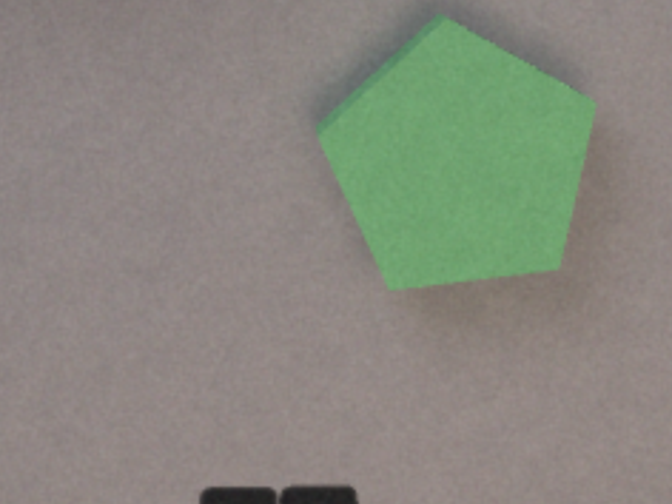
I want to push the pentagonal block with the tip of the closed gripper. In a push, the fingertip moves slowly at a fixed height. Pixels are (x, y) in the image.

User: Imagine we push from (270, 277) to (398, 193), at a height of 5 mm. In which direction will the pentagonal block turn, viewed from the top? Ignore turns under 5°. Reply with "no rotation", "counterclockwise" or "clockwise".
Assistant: no rotation
